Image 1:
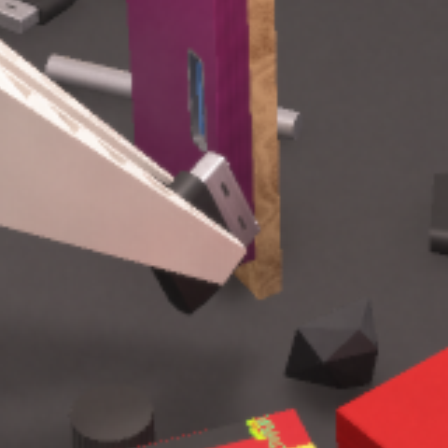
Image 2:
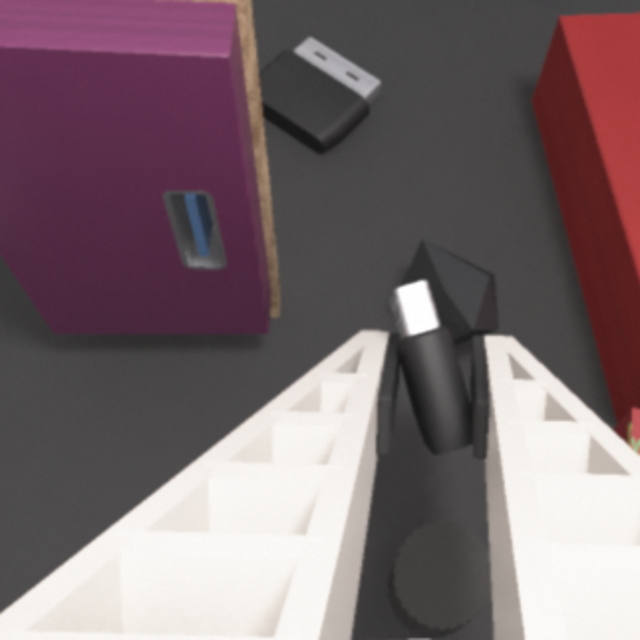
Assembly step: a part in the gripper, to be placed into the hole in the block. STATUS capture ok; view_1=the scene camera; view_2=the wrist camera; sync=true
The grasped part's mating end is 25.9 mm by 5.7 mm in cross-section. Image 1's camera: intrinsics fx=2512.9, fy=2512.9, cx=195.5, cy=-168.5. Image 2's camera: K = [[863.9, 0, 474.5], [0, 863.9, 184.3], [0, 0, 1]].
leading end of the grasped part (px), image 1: (235, 191)
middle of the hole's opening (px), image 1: (197, 101)
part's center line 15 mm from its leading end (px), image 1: (194, 236)
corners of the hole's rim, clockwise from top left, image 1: (189, 50), (201, 62), (205, 150), (193, 139)
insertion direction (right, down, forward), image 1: [0.86, -0.27, 0.43]
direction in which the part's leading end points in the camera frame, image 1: [0.63, -0.63, 0.45]
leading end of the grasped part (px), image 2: (406, 291)
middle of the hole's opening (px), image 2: (197, 232)
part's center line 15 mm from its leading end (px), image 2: (430, 374)
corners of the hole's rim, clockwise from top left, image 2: (168, 193), (205, 194), (221, 266), (189, 266)
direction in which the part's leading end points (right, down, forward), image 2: [-0.29, -0.94, 0.17]
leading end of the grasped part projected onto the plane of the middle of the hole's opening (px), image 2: (405, 235)
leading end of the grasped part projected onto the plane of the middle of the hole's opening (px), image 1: (275, 175)
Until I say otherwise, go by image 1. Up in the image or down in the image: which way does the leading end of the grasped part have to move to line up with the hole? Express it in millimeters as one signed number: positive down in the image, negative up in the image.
-23.1
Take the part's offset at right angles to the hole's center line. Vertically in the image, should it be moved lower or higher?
Higher
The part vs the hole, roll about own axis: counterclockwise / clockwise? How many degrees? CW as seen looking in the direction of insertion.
counterclockwise, 5 degrees
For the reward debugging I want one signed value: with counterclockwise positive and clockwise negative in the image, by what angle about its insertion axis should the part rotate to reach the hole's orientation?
-5°
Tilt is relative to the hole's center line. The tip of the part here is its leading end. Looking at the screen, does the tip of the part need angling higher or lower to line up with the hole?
Lower
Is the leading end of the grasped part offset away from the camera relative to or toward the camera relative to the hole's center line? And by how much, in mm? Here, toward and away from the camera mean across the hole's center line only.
toward, 28.5 mm
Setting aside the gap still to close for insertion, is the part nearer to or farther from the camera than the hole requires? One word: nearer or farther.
nearer
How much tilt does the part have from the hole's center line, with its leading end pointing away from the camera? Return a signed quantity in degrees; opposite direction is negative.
1
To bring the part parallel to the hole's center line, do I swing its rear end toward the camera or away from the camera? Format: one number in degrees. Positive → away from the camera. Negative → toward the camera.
1
